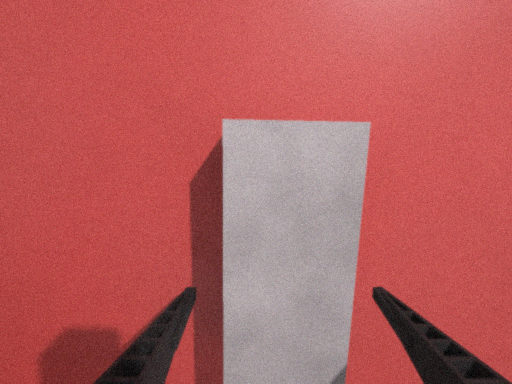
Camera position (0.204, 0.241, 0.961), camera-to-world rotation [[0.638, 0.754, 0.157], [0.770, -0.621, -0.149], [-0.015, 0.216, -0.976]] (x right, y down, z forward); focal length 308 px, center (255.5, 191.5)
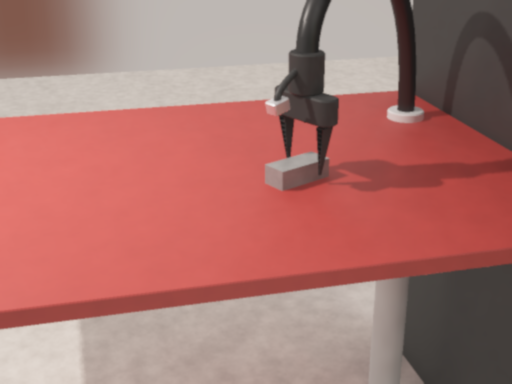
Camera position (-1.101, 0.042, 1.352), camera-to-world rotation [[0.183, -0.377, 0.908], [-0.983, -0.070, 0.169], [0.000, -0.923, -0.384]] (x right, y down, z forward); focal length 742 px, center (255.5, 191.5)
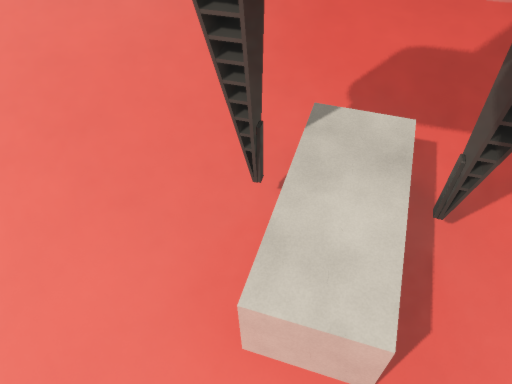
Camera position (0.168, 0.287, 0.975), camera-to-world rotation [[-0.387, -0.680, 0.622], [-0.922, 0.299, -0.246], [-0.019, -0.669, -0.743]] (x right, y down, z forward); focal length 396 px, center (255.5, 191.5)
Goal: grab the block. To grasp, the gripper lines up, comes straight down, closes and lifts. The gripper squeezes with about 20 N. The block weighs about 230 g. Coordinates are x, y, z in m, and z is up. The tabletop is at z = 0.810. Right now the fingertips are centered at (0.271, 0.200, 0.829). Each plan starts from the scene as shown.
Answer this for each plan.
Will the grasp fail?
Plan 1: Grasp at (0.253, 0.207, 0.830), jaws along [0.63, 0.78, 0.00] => No
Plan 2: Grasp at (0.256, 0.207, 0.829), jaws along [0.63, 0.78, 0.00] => No
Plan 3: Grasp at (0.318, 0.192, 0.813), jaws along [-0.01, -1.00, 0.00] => Yes
